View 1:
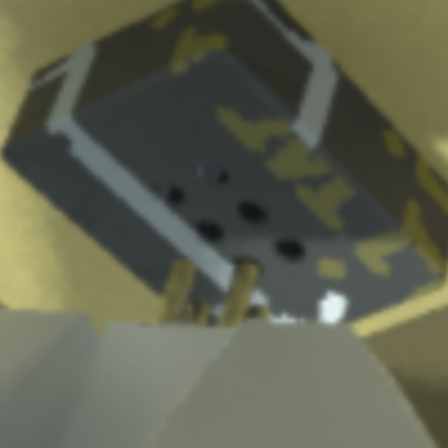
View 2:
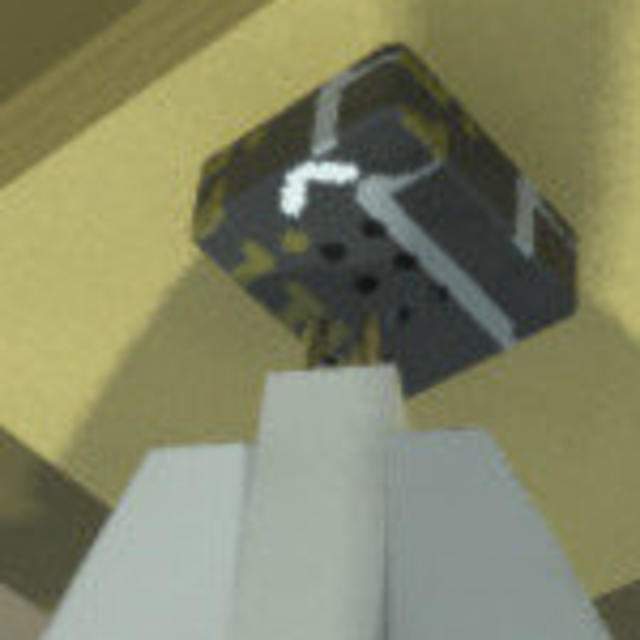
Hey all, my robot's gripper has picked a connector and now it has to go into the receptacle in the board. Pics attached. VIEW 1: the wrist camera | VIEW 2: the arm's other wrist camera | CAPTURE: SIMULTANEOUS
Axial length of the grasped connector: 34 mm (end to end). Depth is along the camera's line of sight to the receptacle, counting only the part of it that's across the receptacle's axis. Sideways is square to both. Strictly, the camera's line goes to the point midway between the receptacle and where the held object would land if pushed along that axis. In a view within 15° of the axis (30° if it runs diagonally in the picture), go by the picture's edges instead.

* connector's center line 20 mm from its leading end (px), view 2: (330, 601)
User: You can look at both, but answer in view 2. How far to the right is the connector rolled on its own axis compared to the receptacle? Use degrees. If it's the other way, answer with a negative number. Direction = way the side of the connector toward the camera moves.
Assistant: 30
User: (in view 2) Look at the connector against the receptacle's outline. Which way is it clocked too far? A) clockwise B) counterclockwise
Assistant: A
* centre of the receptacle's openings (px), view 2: (385, 275)
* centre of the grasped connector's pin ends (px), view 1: (230, 310)
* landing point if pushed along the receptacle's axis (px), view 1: (257, 220)
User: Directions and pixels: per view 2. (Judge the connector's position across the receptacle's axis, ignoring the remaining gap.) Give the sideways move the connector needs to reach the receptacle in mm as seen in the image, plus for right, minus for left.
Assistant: +2 mm
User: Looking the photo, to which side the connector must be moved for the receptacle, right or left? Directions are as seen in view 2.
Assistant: Right
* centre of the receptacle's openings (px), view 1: (229, 224)
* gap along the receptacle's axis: 8 mm
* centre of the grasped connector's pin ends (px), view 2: (353, 360)
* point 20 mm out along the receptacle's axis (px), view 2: (367, 497)
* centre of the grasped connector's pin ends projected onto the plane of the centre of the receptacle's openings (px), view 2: (360, 281)
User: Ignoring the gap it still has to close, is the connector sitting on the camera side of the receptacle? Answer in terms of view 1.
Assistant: Yes
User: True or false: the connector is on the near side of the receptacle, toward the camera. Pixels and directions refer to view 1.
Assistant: True
